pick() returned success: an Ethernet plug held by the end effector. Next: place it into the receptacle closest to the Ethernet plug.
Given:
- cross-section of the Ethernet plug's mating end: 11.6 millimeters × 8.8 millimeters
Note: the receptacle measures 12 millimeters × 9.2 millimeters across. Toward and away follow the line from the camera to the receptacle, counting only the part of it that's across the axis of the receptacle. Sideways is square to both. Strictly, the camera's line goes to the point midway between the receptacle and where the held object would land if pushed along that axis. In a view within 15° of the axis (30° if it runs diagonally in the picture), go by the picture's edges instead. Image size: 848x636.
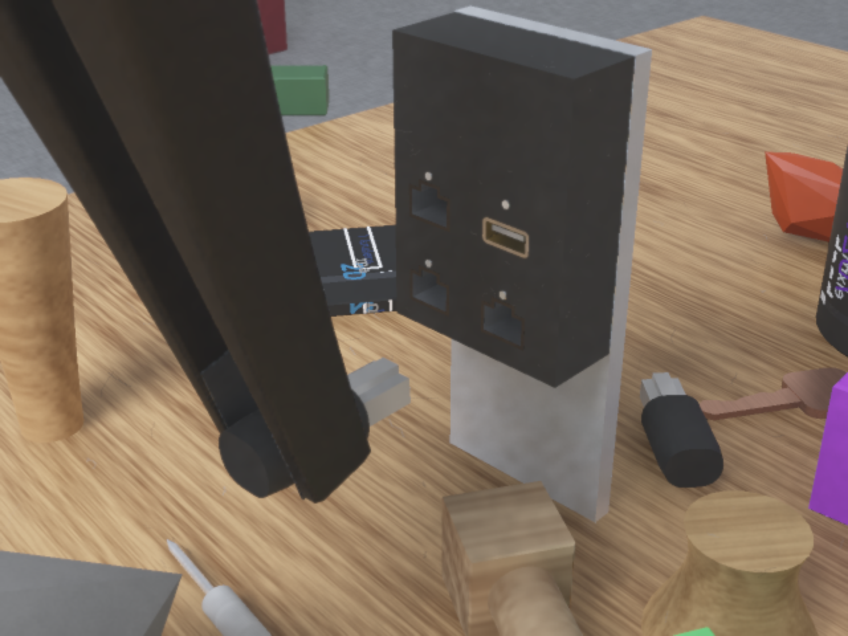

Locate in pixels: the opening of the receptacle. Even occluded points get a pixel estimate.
(502, 325)
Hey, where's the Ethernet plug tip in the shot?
(392, 381)
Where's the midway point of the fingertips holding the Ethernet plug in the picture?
(301, 456)
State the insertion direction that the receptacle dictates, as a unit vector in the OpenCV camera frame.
[0.70, -0.36, 0.62]
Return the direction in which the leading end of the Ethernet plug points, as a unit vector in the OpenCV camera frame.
[0.71, -0.38, 0.59]
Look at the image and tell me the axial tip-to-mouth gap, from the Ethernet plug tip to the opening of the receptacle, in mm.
36.6 mm
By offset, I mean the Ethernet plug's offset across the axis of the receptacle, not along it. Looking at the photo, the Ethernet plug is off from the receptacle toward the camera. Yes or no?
No
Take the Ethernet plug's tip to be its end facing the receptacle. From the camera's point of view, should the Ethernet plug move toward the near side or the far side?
Toward the near side.
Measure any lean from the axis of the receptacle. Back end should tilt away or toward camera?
toward
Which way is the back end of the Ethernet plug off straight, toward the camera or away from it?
Away from the camera, by 2°.
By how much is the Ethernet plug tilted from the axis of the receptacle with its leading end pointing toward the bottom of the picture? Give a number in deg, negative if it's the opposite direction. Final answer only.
0
